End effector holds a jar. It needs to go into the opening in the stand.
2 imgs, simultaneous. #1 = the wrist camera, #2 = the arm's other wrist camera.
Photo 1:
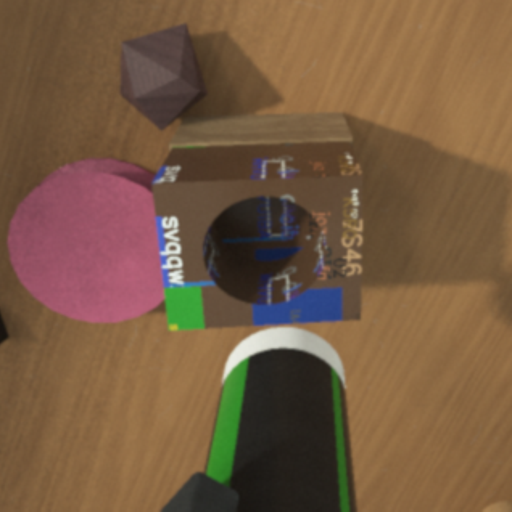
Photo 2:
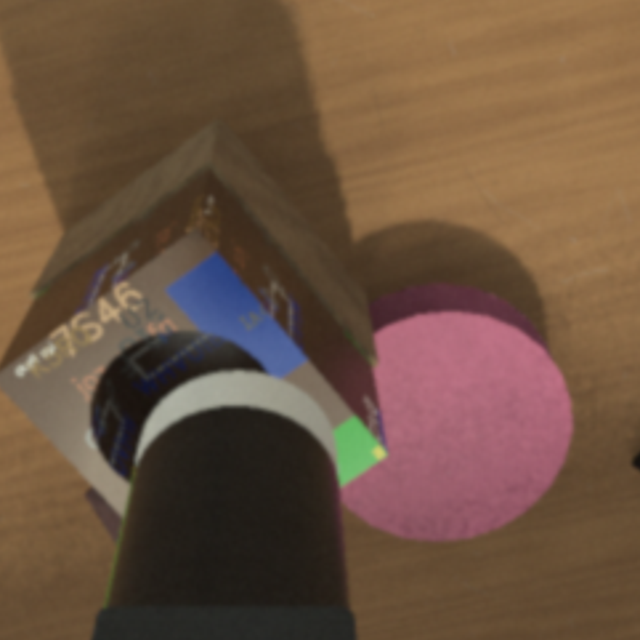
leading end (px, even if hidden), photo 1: [284, 373]
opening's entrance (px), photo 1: [265, 252]
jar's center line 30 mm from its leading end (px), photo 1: [279, 467]
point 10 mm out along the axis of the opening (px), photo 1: [264, 269]
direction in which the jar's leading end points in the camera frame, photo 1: [-0.03, -0.28, 0.96]
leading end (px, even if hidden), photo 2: [238, 448]
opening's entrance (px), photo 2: [186, 417]
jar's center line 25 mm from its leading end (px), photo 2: [230, 573]
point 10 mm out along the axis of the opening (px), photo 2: [180, 449]
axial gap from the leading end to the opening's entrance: 32 mm
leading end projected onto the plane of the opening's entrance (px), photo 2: [246, 344]
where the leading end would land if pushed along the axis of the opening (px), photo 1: [283, 304]
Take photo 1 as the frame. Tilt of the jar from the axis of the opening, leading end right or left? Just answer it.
right
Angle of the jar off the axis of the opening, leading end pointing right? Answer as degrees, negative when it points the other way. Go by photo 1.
+2.7
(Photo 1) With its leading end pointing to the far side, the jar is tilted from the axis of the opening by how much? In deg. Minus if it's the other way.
+1.8
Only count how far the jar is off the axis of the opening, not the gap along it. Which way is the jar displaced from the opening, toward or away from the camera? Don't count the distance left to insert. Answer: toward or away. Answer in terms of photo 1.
away
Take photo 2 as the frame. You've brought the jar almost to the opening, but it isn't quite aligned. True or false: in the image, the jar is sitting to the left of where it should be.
False
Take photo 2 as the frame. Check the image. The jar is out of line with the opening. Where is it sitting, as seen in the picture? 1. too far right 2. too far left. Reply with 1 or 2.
1
